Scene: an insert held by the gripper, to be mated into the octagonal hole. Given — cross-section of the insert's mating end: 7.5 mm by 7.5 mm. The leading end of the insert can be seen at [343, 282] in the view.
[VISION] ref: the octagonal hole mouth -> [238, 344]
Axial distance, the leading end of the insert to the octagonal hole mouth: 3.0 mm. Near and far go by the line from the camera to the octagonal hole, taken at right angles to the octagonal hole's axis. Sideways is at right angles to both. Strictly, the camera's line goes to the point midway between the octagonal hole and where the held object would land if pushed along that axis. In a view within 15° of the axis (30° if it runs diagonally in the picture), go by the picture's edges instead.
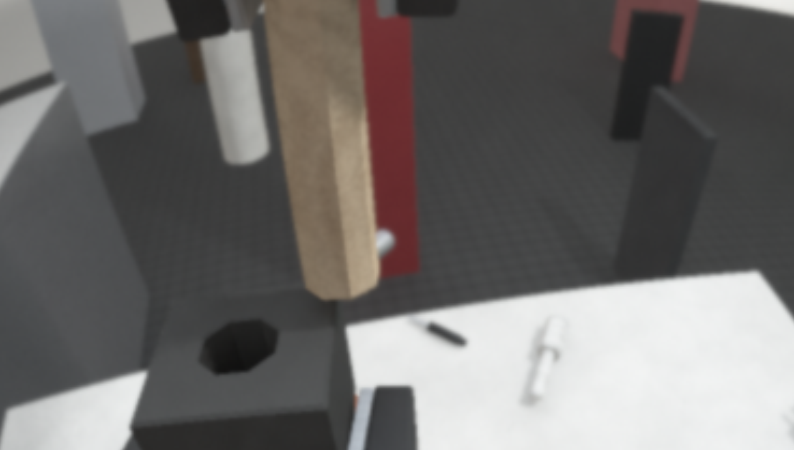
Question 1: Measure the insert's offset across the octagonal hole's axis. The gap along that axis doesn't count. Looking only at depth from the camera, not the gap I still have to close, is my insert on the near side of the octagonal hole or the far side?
It's on the far side.

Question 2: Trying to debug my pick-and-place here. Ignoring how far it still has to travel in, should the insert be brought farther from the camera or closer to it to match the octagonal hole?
Closer

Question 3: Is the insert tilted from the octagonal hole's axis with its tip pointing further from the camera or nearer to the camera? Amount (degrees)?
nearer, 3°

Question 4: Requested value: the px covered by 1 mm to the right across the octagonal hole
9.2

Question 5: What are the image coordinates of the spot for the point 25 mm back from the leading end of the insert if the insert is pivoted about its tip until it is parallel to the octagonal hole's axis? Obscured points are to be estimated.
[315, 56]

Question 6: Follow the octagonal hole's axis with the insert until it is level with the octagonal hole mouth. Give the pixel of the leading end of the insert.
[346, 304]
